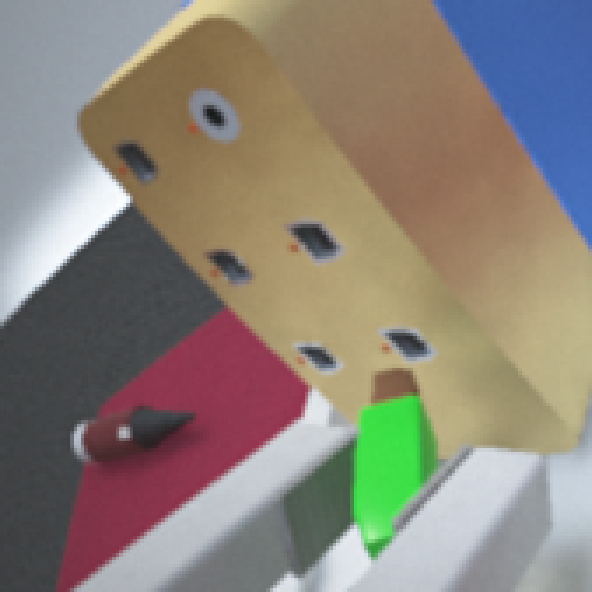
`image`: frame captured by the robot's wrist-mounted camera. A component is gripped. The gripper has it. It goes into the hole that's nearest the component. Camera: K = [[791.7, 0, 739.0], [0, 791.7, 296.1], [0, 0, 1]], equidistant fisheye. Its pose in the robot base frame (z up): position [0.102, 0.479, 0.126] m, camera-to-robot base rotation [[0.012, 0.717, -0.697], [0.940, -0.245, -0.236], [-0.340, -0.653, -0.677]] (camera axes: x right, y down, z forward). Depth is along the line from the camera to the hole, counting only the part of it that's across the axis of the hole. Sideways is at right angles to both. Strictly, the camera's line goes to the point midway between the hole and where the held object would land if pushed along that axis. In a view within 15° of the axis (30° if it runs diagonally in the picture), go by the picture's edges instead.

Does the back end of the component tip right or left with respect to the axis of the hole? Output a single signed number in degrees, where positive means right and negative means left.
13

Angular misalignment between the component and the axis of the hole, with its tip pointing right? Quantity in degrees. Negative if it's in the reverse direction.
-13

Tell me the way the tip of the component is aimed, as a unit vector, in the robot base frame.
[-0.91, -0.39, -0.11]

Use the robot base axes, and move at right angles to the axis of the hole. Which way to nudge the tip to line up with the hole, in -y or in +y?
-y

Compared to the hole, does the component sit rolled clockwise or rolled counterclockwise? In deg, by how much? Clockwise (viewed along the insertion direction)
Unclear from this view: probably between 39 deg clockwise and 0 deg. I'd look again from closer, or from another side.

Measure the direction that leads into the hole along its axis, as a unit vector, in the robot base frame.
[-0.99, 0.15, 0.00]

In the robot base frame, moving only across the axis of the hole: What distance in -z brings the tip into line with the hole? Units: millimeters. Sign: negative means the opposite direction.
0.1

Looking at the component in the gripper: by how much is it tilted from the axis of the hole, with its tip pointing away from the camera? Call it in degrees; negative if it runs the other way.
29

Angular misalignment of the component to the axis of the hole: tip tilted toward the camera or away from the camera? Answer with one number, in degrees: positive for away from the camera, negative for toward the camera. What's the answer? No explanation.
29

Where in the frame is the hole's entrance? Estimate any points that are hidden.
(409, 344)

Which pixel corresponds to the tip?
(398, 385)

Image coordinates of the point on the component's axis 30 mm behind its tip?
(399, 497)

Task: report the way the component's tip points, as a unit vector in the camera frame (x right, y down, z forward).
[-0.34, -0.49, 0.80]

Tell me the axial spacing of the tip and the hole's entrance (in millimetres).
10.1 mm

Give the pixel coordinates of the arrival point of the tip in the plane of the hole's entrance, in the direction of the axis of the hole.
(417, 342)
